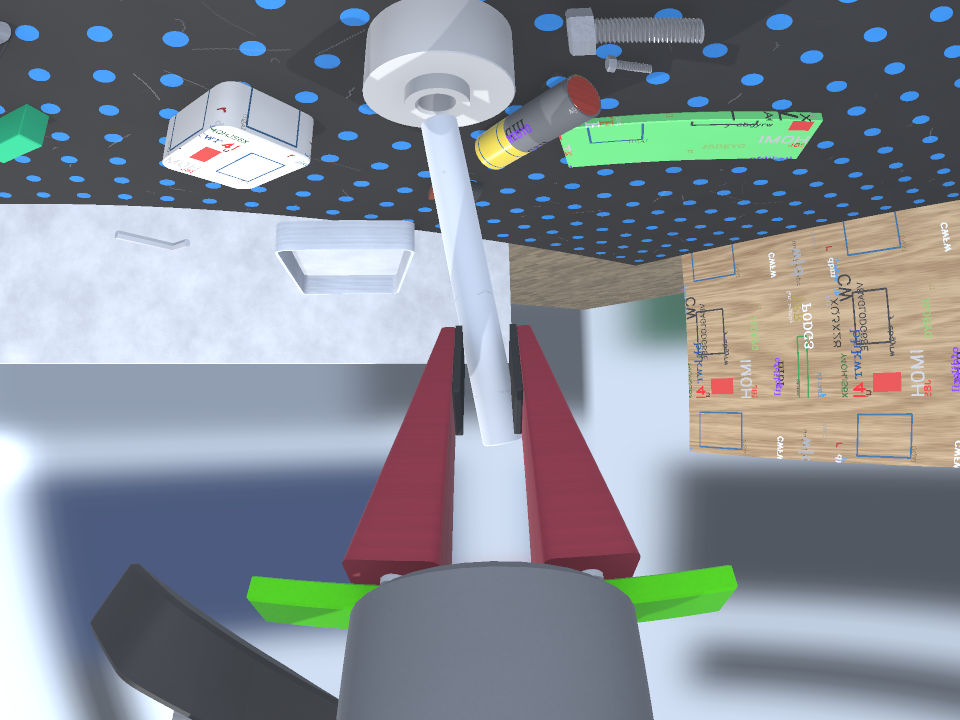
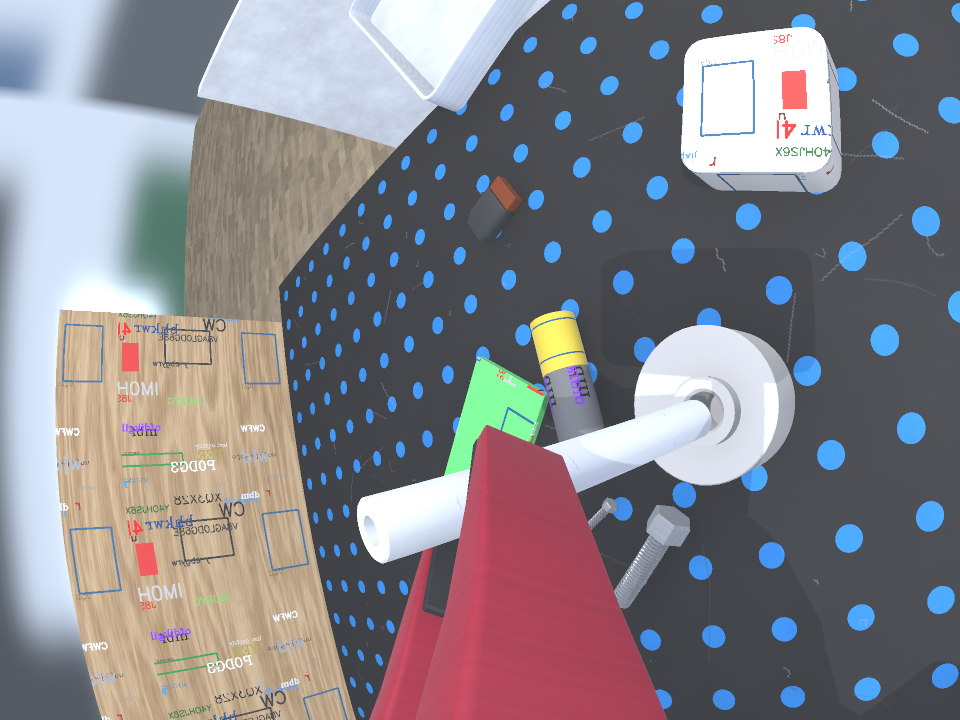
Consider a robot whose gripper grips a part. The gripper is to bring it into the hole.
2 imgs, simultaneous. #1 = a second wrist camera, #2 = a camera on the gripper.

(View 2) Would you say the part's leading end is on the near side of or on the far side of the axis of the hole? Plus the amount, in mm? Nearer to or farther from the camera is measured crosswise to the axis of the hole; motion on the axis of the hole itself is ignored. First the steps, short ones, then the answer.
View 2: tip at [694, 419], hole at [702, 412]
View 1: tip at [439, 123], hole at [437, 104]
Let g be the gap along the axis, d the offset away from view 2's camera, and s the offset downward in view 2
s ≈ 1.9 mm
In view 2 it looks 2.8 mm out along the axis: 0.39 g + 0.92 d - 0.01 s = 2.8
In view 1 it looks 6.5 mm out along the axis: 0.86 g + 0.3 d - 0.41 s = 6.5
Solving: g = 8.7 mm, d = -0.6 mm
Answer: near side, 0.6 mm
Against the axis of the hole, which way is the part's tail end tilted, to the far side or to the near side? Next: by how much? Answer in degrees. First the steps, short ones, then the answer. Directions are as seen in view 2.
If it were straight, the part would be seen about 24° from end-on
It's seen about 32° from end-on
Its tail end leans 32 - 24 = 8° to the far side, so its tip points to the near side
Answer: far side, 8°
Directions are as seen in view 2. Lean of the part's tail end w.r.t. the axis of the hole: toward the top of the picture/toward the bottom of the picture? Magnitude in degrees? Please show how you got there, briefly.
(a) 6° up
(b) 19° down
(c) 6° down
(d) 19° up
Tip at [694, 419]
50 mm back along its center line: [592, 458]
If it were straight, that would be at [610, 433]
The difference has a component of 22.8 px toward the bottom of the picture
At about 4.16 px/mm, that's 22.8 / 4.16 = 5.5 mm
Its tail end leans asin(5.5 / 50) = 6° that way, so its tip points toward the top of the picture
Answer: c
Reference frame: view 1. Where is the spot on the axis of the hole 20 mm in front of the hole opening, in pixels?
[437, 154]
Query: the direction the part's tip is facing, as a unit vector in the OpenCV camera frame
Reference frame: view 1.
[-0.19, -0.98, 0.04]
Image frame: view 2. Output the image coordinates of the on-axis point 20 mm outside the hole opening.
[677, 416]
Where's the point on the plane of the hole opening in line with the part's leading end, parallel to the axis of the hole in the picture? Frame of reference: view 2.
[704, 417]
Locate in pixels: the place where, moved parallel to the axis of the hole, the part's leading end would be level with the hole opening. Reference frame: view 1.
[439, 102]
